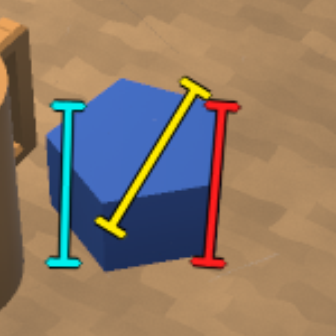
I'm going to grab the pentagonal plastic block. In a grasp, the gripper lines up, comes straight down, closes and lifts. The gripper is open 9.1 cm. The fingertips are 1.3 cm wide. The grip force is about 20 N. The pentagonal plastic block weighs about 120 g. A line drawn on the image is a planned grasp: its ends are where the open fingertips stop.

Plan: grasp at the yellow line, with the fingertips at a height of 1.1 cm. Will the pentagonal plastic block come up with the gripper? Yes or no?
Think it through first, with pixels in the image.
Open fingertips: (110, 227) and (195, 88)
Way in: a finger hits the pentagonal plastic block at (123, 182).
Answer: No
